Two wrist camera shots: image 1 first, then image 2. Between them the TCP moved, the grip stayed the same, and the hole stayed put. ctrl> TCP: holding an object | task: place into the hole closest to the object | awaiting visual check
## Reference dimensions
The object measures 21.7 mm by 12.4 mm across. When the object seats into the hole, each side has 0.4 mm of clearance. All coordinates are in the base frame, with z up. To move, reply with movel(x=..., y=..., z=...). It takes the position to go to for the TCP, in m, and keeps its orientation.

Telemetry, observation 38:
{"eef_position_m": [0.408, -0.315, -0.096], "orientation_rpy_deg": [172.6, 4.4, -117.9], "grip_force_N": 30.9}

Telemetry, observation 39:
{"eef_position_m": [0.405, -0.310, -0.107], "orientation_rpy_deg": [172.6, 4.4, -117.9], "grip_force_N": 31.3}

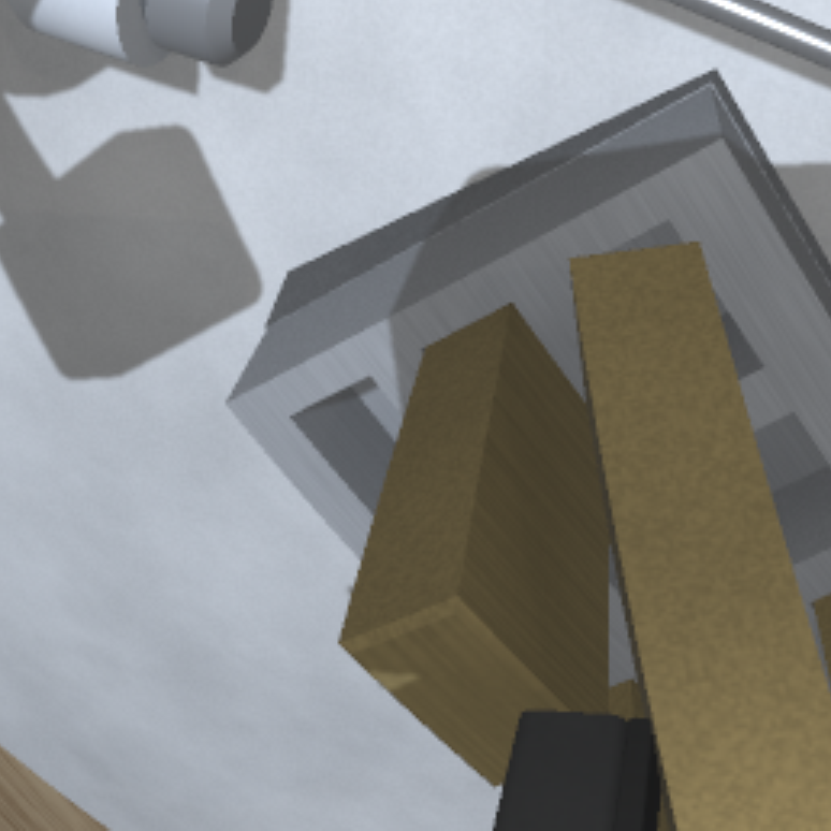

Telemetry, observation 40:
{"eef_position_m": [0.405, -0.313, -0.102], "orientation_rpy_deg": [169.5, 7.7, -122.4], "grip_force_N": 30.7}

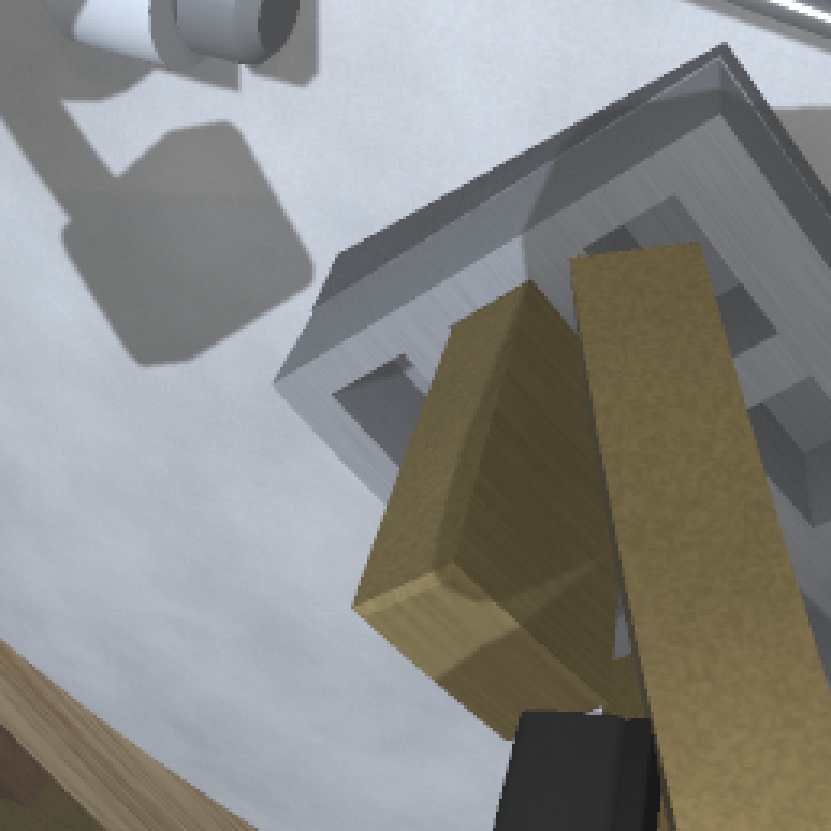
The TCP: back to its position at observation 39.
movel(x=0.405, y=-0.310, z=-0.107)
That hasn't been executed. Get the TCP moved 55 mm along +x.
movel(x=0.460, y=-0.313, z=-0.102)
